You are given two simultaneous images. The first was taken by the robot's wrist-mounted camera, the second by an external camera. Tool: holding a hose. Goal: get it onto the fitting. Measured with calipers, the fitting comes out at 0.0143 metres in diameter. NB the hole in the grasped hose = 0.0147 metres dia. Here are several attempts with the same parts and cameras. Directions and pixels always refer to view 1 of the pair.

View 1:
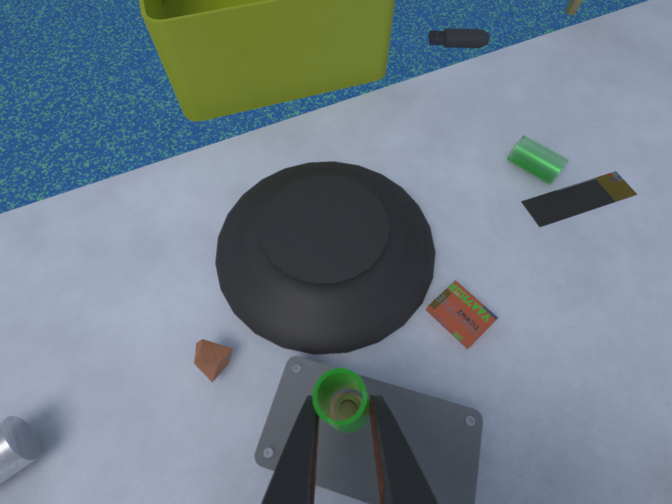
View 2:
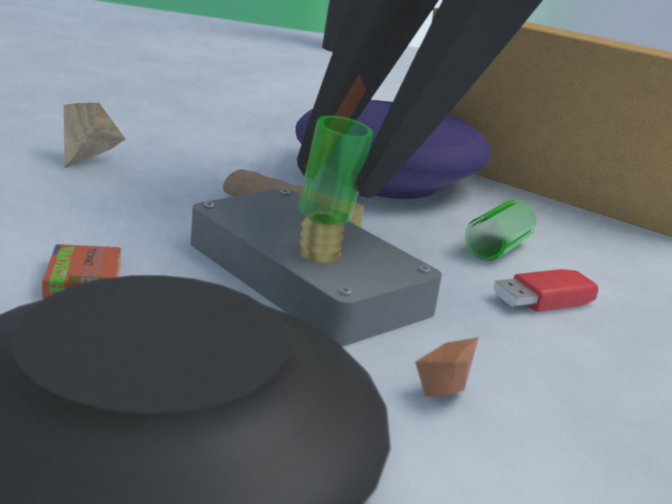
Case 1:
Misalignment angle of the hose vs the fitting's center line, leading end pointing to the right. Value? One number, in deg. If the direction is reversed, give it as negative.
7
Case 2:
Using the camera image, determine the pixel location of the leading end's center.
(347, 408)
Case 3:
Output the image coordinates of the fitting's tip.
(348, 409)
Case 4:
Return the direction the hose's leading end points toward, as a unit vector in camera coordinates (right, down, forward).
[0.12, 0.48, 0.87]

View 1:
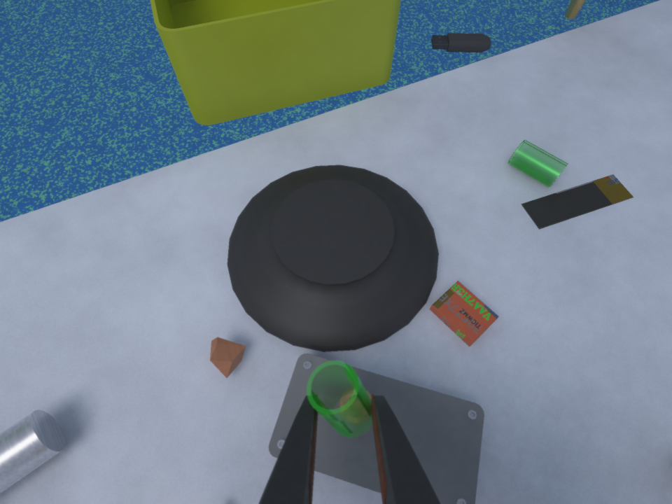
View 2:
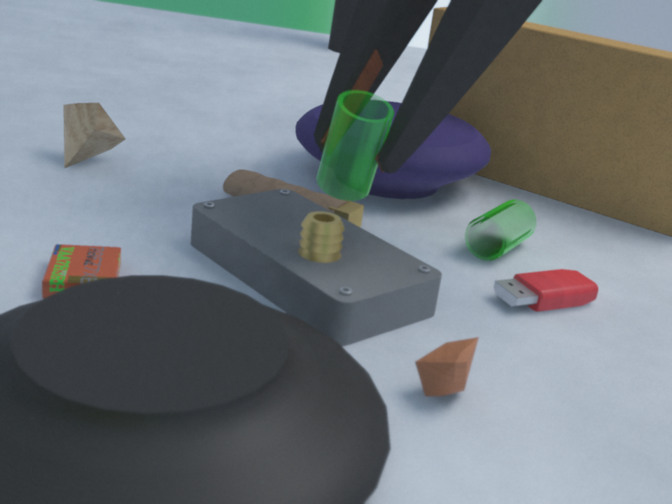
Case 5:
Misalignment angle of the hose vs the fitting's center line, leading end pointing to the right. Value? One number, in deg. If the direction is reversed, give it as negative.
14
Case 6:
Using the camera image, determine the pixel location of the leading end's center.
(352, 412)
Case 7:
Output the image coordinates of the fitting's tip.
(357, 403)
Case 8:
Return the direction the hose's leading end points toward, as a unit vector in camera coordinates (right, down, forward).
[0.25, 0.60, 0.76]
